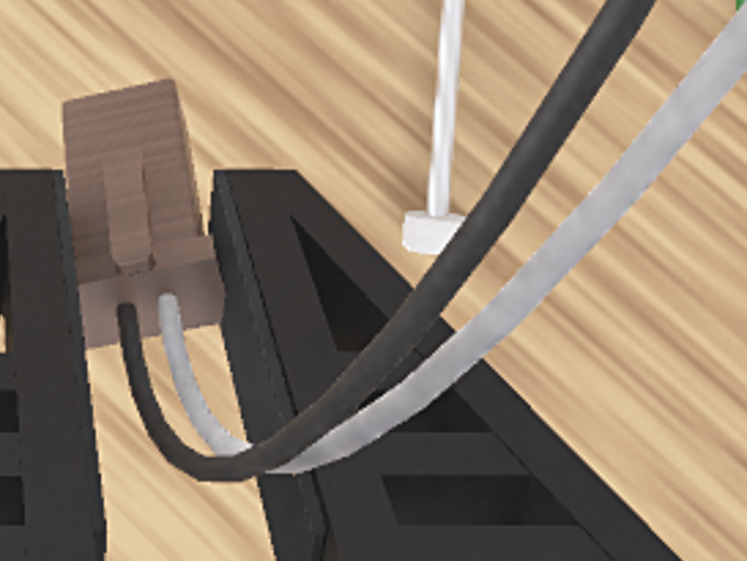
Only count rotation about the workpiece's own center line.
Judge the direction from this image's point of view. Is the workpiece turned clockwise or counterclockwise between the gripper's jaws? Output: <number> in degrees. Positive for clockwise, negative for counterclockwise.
-16.7
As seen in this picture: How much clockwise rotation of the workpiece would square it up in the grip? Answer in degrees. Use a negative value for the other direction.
+16.7
